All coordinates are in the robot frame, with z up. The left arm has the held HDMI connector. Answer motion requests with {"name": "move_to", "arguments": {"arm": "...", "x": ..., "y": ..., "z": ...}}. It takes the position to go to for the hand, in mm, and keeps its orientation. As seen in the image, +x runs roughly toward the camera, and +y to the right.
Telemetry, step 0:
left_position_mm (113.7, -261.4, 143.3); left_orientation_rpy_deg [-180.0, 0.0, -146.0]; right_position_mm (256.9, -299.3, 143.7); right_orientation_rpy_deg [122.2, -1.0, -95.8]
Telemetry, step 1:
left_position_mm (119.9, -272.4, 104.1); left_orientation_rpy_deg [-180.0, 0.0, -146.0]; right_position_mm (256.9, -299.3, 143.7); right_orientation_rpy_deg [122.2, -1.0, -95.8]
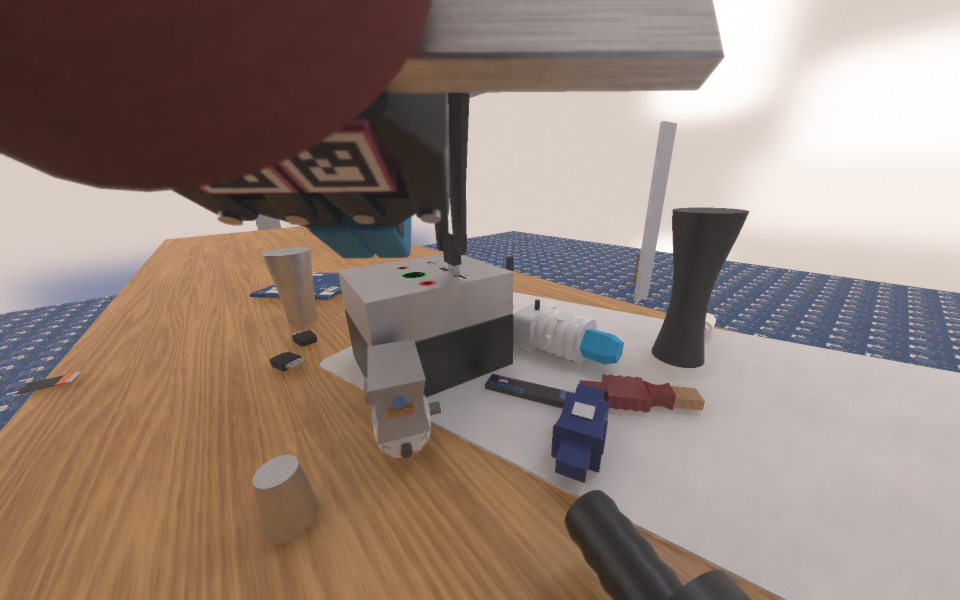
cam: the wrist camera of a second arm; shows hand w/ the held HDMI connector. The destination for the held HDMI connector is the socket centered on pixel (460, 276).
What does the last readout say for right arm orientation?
[122.2, -1.0, -95.8]
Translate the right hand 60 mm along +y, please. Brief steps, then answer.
Now at (256.9, -299.3, 143.7)
Move by (0.0, 60.0, 0.0)
x: 256.9 + 0.0 = 256.9
y: -299.3 + 60.0 = -239.3
z: 143.7 + 0.0 = 143.7
So: {"name": "move_to", "arguments": {"arm": "right", "x": 256.9, "y": -239.3, "z": 143.7}}
